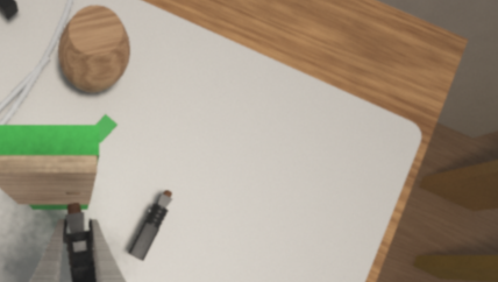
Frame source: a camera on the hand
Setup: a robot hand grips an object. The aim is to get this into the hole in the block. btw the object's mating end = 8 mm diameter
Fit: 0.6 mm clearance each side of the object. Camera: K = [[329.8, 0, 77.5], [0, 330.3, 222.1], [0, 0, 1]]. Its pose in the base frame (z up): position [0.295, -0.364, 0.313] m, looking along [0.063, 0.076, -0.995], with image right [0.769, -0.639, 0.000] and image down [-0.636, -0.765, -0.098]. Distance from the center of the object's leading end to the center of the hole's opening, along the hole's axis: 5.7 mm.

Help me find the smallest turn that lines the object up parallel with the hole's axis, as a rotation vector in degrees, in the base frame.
[-5, 4, -9]
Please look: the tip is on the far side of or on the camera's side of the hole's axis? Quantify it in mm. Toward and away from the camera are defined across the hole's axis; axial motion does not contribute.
Can't tell exactly from this view: probably between 8.0 mm to the camera's side and 7.0 mm to the far side. I'd look again from closer, or from another side.
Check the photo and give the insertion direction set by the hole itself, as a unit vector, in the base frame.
[0.64, 0.77, 0.00]
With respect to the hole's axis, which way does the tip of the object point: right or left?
Left
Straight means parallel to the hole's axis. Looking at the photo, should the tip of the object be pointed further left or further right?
It should be pointed further right.
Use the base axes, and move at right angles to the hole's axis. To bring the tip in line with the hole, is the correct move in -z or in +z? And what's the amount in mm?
Hard to tell from this view: probably between 11.0 mm -z and 4.0 mm +z. A closer look or another angle would help.
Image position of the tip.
(73, 203)
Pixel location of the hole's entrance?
(73, 193)
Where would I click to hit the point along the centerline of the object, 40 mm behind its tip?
(83, 271)
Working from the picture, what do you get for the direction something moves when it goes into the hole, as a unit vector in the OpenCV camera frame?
[0.00, -1.00, 0.10]
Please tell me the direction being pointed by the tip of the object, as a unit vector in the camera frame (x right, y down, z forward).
[-0.15, -0.99, -0.01]
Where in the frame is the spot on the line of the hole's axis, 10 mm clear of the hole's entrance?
(73, 210)
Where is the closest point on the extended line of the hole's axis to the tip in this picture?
(73, 203)
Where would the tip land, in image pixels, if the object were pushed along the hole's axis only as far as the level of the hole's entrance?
(73, 193)
